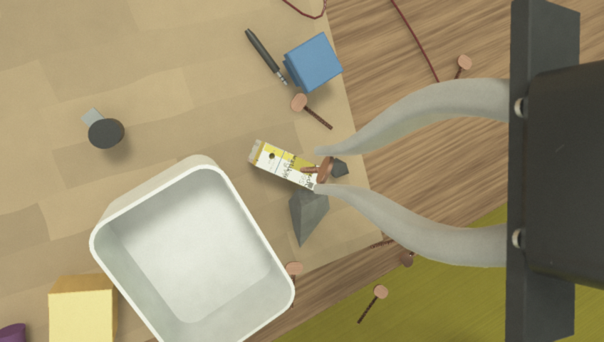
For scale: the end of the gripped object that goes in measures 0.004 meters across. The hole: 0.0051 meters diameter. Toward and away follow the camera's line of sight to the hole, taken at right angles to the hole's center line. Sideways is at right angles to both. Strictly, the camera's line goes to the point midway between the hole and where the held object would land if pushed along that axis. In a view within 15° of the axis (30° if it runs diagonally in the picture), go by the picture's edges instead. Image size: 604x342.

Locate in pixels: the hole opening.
(271, 156)
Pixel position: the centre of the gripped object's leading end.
(302, 169)
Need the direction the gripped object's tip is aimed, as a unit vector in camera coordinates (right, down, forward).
[-0.31, -0.01, 0.95]
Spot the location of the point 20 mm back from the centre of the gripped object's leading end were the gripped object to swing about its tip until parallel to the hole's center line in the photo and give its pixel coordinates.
(313, 174)
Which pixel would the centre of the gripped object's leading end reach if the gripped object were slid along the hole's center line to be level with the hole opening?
(276, 157)
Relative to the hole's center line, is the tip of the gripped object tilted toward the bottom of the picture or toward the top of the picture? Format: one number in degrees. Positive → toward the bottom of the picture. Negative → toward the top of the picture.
7
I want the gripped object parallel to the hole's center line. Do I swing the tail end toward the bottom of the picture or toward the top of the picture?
down
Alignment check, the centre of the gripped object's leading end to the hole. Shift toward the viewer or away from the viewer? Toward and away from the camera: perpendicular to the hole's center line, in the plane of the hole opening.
toward
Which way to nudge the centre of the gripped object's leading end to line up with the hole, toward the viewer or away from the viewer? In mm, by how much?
3.9 mm toward
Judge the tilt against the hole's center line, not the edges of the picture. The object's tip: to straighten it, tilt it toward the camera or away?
Toward, by 3°.
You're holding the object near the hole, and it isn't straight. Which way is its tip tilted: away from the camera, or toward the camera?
away
